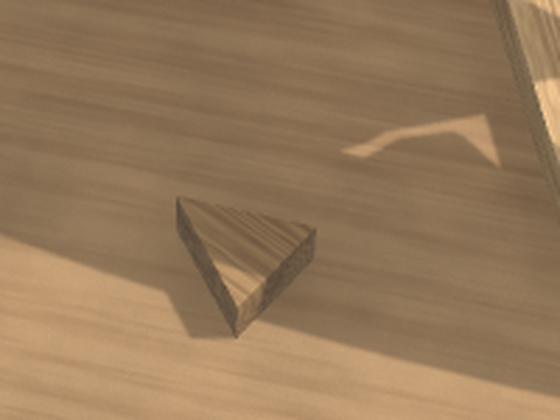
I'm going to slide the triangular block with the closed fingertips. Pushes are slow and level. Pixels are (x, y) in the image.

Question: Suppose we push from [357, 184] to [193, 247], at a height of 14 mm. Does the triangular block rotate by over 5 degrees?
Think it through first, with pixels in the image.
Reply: In the image, it goes mostly left.
The center of mass is at [242, 259]. Projected to the push's height, it's at [242, 253].
The push's line passes above the center of mass.
Pushing left, above the center of mass, turns it counterclockwise.
Answer: Yes
